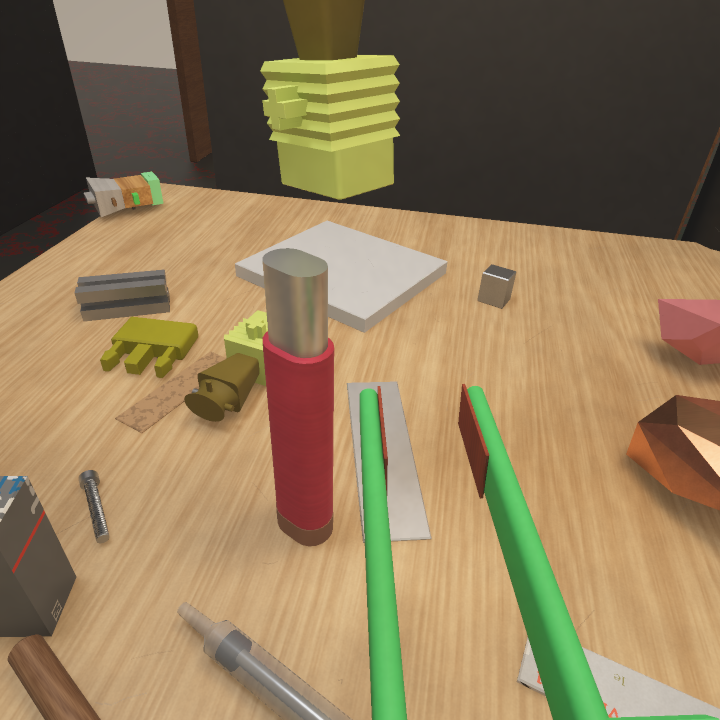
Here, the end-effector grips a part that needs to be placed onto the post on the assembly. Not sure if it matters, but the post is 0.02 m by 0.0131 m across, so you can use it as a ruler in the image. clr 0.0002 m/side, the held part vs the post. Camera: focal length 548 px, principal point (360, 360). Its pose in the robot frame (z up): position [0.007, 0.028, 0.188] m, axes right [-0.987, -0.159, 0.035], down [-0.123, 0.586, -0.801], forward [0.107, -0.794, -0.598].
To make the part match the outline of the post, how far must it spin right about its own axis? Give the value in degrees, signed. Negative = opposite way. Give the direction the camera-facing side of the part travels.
+10
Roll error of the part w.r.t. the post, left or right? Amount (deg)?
10° left
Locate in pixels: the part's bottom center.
(336, 183)
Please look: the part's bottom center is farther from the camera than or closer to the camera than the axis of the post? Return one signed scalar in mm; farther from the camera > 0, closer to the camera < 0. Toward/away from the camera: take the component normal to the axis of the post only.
+24.9
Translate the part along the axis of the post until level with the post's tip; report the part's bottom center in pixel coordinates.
(336, 226)
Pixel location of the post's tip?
(294, 262)
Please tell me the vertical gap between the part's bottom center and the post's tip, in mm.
13.6
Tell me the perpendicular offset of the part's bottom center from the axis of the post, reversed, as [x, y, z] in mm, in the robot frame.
[6.5, 27.1, 0.0]
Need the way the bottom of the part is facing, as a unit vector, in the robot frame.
[-0.10, 0.06, -0.99]
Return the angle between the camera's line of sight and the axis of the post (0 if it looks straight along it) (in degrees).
63
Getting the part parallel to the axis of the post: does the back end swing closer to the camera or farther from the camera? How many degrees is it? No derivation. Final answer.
5° closer
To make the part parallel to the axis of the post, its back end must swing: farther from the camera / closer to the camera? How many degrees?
5° closer
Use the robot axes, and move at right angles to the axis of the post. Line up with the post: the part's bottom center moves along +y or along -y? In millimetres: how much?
27.1 mm +y
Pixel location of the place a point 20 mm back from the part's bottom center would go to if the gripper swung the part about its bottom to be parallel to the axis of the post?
(337, 112)
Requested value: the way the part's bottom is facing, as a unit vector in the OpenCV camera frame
[0.05, 0.84, 0.53]
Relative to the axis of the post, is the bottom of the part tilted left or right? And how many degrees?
5° right
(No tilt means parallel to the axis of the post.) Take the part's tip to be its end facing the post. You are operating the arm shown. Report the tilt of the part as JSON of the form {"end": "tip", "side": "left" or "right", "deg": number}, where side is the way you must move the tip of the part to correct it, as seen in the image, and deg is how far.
{"end": "tip", "side": "left", "deg": 5}
